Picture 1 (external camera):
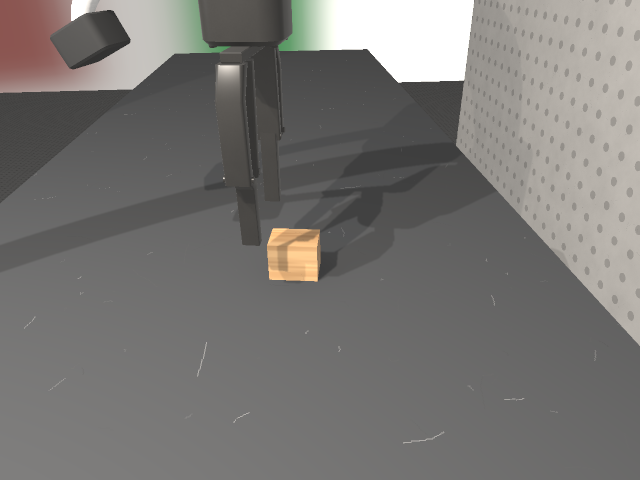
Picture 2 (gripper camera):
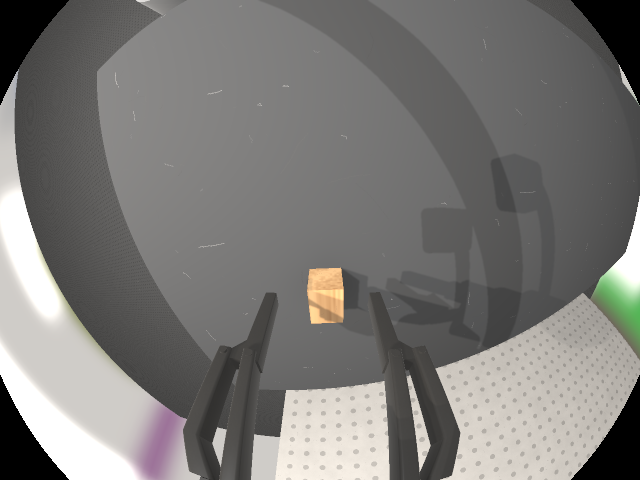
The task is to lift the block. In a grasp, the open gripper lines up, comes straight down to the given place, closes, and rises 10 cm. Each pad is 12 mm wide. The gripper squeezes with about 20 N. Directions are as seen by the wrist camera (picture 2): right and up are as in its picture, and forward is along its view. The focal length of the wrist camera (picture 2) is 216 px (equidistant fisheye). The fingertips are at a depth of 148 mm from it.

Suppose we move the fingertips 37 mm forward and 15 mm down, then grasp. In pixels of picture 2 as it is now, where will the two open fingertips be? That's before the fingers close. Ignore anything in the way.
(285, 304) and (358, 303)

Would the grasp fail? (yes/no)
no
